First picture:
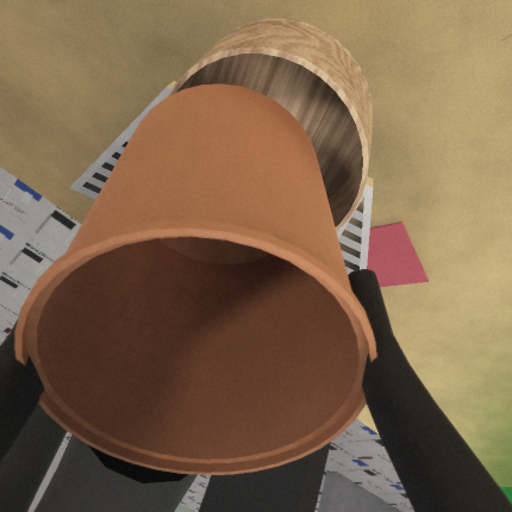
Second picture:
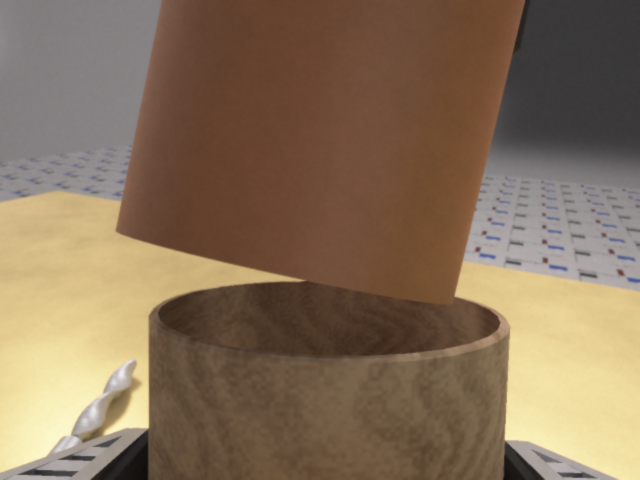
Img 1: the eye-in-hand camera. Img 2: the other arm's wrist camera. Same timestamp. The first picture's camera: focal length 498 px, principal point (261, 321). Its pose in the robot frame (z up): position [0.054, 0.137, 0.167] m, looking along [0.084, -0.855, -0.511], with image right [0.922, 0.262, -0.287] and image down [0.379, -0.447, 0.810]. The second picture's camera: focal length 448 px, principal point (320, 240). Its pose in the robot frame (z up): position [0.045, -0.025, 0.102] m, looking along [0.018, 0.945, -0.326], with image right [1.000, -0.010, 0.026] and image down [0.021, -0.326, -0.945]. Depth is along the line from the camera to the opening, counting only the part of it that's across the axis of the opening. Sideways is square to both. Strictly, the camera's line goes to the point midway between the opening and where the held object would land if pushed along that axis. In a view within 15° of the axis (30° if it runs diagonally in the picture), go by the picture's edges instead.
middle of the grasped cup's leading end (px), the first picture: (222, 186)
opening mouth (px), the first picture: (258, 166)
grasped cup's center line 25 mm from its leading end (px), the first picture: (216, 238)
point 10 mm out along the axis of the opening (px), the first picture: (250, 183)
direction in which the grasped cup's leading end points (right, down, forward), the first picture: [0.00, -0.67, 0.74]
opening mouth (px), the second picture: (328, 305)
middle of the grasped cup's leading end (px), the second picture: (288, 264)
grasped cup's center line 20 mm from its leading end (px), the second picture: (315, 139)
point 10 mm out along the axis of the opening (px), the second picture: (329, 246)
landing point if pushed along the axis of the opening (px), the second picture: (287, 311)
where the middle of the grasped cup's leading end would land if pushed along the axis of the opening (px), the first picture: (230, 173)
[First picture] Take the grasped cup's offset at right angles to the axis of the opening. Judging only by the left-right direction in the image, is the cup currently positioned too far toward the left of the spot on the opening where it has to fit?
Yes
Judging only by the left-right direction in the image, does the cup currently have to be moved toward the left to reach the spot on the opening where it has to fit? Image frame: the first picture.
No
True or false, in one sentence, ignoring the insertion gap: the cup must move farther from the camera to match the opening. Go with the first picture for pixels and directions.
False, it must not move farther from the camera.
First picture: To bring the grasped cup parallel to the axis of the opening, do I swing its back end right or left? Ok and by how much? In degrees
10° left
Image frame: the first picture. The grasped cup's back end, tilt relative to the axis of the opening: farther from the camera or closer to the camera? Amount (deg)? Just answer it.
6° closer
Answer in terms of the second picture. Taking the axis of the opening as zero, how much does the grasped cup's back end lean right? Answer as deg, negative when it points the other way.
11
